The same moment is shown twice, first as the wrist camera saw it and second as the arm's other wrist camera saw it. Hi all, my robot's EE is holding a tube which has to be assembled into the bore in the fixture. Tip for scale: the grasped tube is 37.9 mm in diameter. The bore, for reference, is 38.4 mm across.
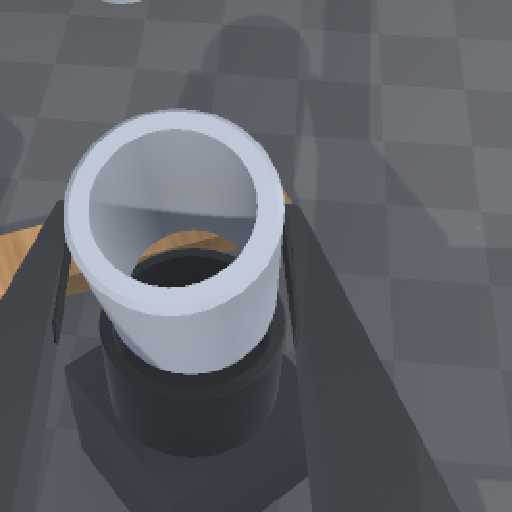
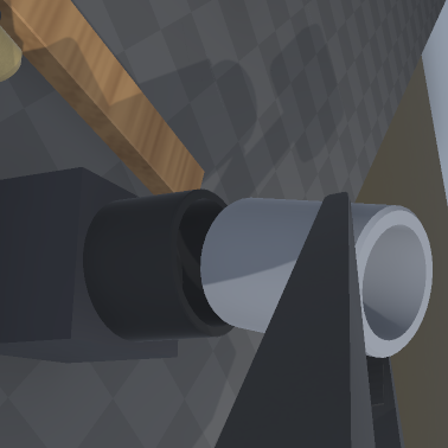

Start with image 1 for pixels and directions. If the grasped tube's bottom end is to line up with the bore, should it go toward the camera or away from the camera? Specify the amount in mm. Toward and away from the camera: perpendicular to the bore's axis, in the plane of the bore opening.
away, 2.1 mm
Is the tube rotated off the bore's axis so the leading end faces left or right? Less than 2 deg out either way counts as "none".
right
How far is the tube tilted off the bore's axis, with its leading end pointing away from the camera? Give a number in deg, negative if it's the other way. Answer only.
21
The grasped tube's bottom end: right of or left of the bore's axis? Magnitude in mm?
0.0 mm
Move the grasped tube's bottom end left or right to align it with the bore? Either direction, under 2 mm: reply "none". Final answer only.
none
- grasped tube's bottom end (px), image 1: (192, 290)
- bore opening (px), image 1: (192, 318)
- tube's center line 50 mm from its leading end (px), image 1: (172, 206)
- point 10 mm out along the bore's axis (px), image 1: (192, 292)
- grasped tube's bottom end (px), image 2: (252, 263)
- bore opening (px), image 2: (214, 263)
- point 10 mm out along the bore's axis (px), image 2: (244, 260)
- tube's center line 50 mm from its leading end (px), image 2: (395, 283)
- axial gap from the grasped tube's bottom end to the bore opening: 13.4 mm
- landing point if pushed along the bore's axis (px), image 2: (211, 267)
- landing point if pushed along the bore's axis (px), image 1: (192, 325)
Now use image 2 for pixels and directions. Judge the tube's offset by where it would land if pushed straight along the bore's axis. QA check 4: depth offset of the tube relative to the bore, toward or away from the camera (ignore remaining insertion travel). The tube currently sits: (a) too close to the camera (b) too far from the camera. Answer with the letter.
a
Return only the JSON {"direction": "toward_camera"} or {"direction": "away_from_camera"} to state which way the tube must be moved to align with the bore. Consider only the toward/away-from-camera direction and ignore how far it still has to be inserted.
{"direction": "away_from_camera"}
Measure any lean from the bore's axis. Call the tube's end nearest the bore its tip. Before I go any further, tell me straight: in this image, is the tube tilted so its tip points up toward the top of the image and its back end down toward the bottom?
Yes
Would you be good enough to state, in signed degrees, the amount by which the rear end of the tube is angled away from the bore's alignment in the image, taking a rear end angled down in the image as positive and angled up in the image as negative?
+9°
